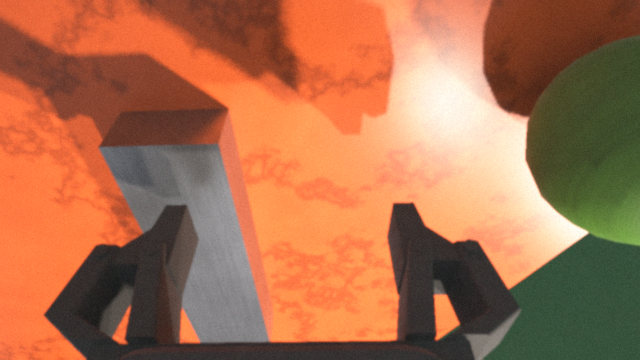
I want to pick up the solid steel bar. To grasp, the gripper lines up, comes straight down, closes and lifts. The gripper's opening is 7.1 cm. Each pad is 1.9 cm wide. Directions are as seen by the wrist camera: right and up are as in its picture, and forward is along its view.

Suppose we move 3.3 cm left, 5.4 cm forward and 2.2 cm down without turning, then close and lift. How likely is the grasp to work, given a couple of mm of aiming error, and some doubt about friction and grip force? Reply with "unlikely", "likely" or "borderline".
likely

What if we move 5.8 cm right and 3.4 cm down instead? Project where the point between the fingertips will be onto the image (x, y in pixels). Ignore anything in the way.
(451, 315)

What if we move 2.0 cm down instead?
(291, 277)
